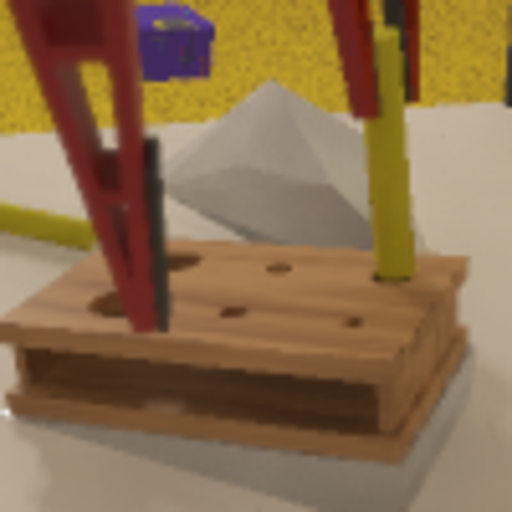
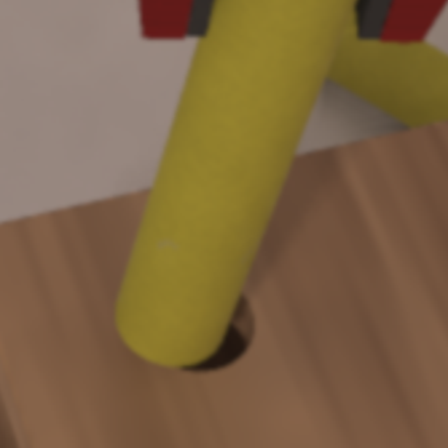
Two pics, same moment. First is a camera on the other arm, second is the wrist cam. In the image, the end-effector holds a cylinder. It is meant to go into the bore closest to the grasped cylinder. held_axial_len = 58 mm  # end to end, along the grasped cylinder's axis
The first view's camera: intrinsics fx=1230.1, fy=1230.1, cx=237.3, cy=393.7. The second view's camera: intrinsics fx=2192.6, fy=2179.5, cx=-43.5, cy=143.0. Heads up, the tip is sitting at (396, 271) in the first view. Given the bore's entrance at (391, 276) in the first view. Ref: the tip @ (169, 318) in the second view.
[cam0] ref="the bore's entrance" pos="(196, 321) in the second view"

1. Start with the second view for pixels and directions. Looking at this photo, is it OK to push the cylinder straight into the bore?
Not yet. Tilt the cylinder's tail end 5° left, pivoting on its tip. Shift the cylinder 2.3 mm right and 0.5 mm to the far side. Then slide it straight in.
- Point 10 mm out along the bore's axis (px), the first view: (389, 237)
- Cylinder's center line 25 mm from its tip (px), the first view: (388, 173)
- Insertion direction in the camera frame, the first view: [0.08, 0.90, 0.44]
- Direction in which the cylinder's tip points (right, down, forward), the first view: [0.14, 0.86, 0.50]
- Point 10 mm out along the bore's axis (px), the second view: (208, 260)
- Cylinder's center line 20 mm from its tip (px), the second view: (215, 189)
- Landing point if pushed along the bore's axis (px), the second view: (169, 321)
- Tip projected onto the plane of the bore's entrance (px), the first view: (396, 273)
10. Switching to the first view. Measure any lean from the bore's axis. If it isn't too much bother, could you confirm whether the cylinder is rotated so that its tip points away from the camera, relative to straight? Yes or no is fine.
Yes
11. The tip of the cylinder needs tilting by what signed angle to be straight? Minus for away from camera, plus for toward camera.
+5°
